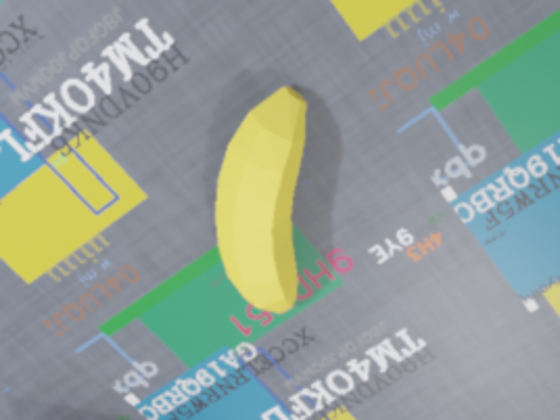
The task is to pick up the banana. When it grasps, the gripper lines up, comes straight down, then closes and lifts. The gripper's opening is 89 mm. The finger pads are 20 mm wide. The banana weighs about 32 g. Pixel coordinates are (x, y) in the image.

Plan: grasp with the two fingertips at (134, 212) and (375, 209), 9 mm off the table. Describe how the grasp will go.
It's held firmly, and lifts cleanly.
